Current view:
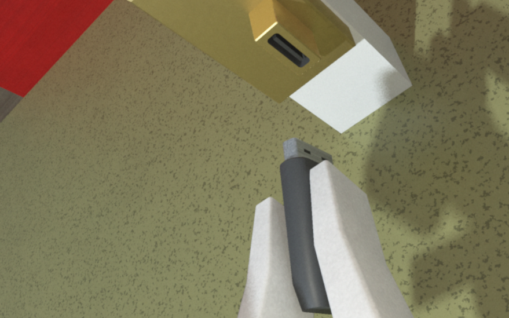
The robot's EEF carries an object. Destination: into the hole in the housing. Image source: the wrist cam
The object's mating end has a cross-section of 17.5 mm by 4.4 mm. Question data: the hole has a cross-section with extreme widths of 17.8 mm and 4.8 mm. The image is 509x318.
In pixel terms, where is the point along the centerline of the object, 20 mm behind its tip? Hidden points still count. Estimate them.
(317, 219)
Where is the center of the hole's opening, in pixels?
(289, 51)
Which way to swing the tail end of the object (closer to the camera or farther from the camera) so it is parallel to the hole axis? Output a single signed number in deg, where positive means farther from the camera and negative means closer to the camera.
-12
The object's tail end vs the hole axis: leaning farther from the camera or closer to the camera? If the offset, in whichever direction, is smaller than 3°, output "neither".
farther
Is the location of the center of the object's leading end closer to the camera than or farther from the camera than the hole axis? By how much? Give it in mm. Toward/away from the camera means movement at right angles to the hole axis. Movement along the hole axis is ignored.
5 mm closer
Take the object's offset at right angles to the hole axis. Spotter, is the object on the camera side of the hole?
Yes
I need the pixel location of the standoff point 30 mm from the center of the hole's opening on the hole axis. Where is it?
(307, 116)
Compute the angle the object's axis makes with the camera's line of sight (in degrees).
64
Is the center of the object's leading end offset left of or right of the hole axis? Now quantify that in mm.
2 mm left
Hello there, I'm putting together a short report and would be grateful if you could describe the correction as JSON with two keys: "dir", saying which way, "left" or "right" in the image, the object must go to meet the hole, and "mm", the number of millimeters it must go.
{"dir": "right", "mm": 2}
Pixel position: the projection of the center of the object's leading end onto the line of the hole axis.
(319, 157)
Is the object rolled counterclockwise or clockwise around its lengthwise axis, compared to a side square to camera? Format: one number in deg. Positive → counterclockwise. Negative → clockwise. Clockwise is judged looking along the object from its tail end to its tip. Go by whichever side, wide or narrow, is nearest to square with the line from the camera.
34
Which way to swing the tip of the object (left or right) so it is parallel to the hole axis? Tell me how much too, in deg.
6° left
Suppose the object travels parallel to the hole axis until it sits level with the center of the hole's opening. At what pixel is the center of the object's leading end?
(279, 41)
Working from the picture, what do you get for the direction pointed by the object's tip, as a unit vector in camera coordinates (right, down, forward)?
[-0.10, -0.90, 0.42]
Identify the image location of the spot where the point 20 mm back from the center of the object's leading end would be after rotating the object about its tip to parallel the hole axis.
(324, 211)
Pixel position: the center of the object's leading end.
(308, 149)
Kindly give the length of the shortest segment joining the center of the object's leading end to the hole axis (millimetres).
6
